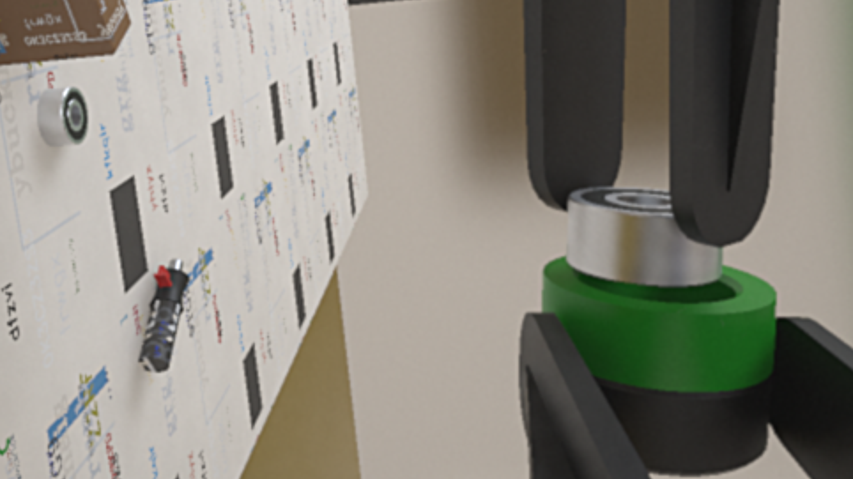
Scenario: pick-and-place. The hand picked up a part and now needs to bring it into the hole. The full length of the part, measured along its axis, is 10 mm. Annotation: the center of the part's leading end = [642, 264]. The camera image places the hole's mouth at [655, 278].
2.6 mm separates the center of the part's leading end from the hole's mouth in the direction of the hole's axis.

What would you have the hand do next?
Move the part 2 mm right and 2 mm farther from the camera. Then slide it straight in.
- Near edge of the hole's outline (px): [655, 299]
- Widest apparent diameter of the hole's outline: 159 px
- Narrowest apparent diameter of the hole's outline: 39 px
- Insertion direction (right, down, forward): [-0.02, 1.00, 0.08]
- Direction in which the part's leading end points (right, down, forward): [-0.02, 1.00, 0.08]
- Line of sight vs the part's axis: 76°
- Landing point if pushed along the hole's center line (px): [641, 280]
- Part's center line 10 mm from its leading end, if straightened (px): [645, 201]
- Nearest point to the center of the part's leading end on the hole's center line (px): [656, 262]
